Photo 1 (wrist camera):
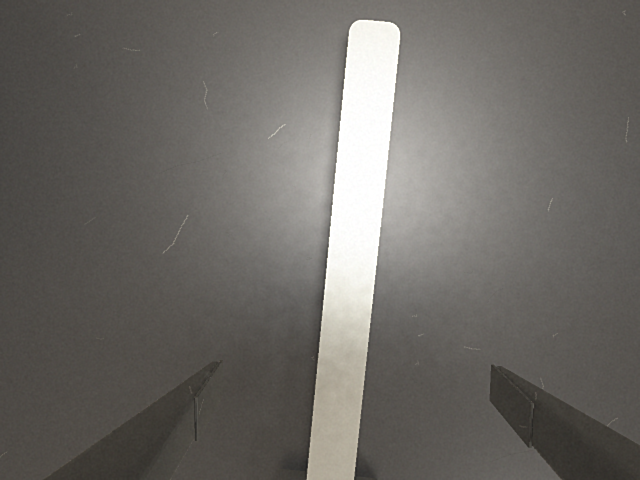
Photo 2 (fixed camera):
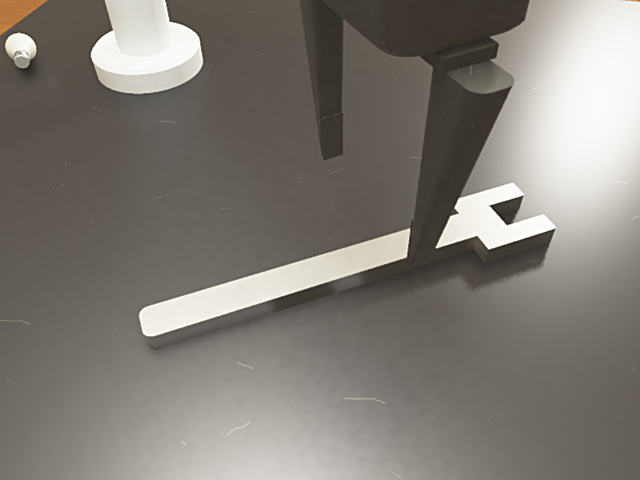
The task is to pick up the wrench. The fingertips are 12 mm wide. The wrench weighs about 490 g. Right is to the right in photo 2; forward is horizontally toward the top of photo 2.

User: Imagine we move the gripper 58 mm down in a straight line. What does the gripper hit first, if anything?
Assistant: The table
